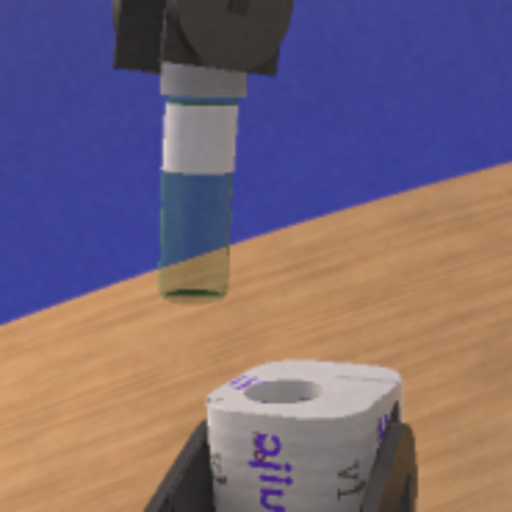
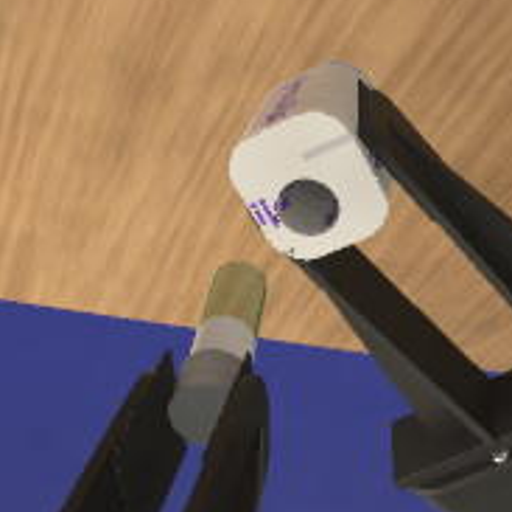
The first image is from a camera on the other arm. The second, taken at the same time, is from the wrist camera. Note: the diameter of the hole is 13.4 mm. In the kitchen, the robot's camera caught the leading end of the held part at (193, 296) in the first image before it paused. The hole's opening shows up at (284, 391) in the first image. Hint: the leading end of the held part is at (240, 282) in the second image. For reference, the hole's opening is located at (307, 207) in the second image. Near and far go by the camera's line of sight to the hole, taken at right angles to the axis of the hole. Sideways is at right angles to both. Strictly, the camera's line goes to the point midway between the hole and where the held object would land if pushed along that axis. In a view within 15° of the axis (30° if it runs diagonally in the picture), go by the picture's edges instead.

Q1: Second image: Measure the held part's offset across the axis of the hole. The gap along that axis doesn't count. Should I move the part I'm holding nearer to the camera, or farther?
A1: I should move it nearer.
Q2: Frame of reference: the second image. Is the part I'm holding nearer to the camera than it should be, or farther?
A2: It's farther than it should be.
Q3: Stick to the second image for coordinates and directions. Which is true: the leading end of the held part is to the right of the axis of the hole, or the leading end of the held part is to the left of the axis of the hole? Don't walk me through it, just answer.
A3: Left
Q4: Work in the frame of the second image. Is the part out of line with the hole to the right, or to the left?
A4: left
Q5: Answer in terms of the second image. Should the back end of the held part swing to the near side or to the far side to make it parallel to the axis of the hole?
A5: Far side
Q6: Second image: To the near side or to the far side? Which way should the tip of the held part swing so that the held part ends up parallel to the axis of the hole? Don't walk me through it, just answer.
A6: Near side
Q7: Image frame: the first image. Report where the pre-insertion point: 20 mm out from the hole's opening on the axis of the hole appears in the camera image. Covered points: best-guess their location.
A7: (281, 267)
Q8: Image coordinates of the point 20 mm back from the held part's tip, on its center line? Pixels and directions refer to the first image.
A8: (197, 170)
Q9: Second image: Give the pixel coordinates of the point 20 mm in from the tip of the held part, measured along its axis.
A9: (225, 341)
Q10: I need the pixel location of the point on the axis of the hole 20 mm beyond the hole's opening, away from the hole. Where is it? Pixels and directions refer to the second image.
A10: (289, 257)
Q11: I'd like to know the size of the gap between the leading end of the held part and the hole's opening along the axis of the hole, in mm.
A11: 15 mm
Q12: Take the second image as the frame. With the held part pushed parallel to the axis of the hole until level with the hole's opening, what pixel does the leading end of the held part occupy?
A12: (256, 244)
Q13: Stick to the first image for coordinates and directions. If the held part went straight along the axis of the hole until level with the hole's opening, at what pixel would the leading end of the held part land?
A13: (198, 389)
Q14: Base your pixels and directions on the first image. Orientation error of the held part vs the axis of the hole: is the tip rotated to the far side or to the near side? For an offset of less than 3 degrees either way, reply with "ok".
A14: Far side
